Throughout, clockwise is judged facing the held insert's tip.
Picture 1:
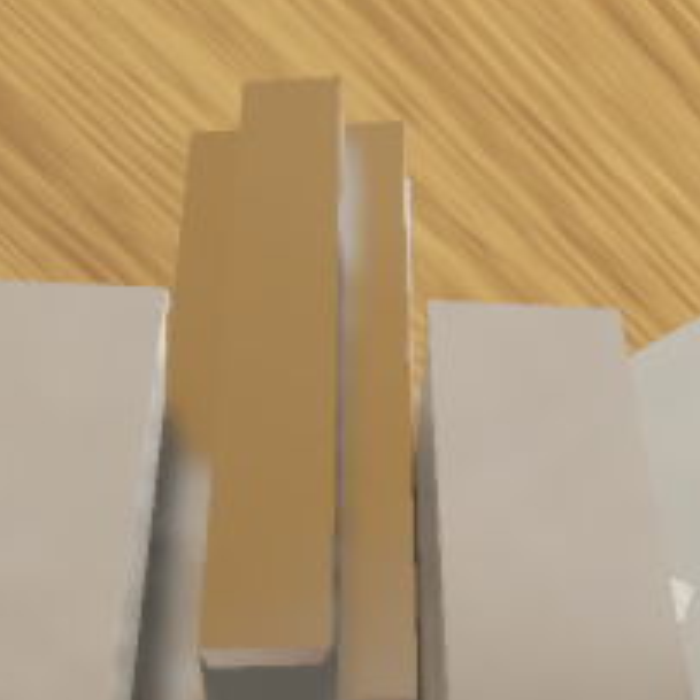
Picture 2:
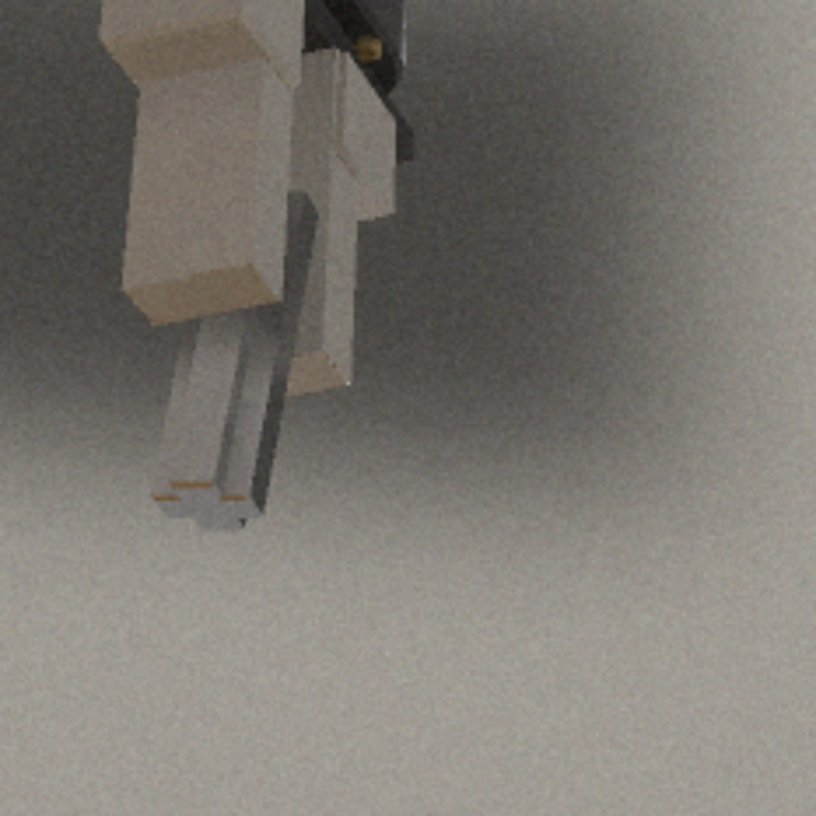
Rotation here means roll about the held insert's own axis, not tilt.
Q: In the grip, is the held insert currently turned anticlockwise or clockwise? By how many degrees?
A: 7 degrees clockwise
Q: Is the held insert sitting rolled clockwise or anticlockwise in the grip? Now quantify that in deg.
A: 7 degrees clockwise
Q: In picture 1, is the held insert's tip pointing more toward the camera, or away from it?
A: away
